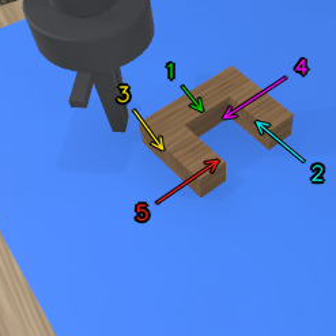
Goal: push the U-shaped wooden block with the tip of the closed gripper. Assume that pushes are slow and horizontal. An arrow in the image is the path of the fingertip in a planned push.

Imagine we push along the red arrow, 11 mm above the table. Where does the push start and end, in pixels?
From (157, 202) to (217, 161)

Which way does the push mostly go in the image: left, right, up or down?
right

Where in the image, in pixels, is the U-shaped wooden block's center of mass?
(212, 124)

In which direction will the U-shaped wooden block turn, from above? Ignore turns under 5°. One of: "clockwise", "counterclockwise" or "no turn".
counterclockwise
